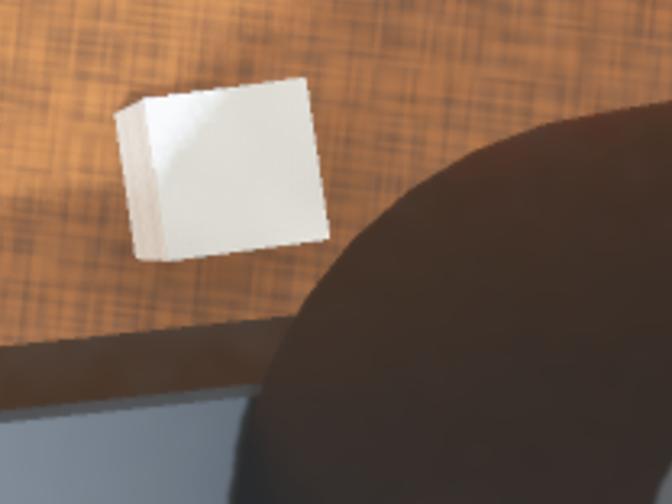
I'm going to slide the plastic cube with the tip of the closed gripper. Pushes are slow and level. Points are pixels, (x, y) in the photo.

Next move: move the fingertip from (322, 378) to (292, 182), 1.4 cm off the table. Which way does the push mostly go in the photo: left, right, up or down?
up

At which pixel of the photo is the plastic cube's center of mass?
(216, 172)

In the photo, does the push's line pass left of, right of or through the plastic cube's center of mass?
Right of it

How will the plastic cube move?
It slides, and turns counterclockwise by about 30° (seen from above).
